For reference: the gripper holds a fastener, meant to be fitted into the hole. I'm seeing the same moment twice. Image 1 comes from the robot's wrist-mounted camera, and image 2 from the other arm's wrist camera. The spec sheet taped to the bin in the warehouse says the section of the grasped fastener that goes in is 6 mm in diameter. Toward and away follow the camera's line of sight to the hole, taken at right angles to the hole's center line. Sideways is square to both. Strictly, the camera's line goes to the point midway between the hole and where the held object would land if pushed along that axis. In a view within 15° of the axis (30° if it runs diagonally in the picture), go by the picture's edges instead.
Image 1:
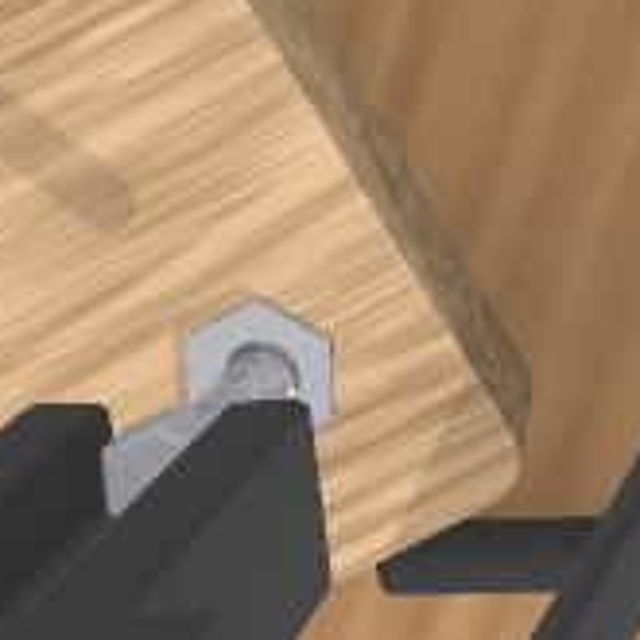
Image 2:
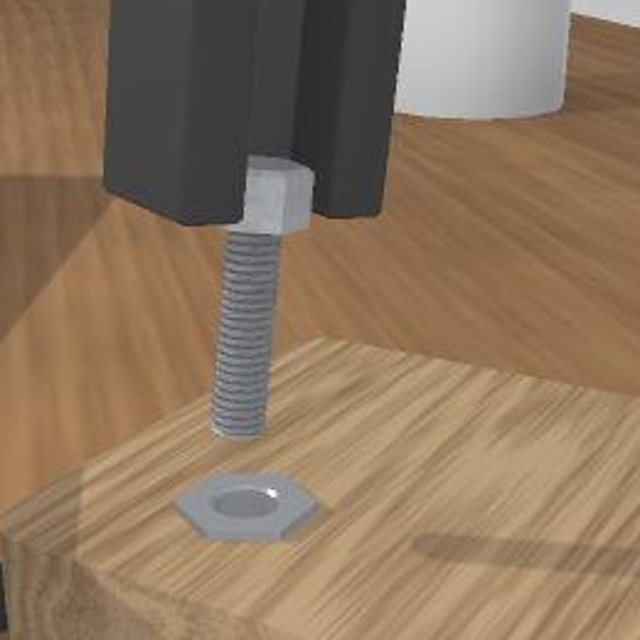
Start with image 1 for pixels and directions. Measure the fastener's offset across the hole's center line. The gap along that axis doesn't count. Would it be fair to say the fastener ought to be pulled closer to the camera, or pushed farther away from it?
pushed

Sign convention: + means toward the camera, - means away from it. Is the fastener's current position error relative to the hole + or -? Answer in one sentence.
The error is +.

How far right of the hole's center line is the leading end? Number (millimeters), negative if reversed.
0.5

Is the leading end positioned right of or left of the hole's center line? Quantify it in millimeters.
right, 0.5 mm
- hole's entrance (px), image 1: (260, 377)
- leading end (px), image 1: (263, 381)
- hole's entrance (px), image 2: (245, 501)
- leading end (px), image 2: (237, 430)
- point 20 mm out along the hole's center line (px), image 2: (242, 331)
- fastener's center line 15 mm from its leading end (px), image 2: (249, 293)
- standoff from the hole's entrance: 10.3 mm
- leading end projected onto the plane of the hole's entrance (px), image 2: (239, 517)
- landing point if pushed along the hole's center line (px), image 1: (283, 348)
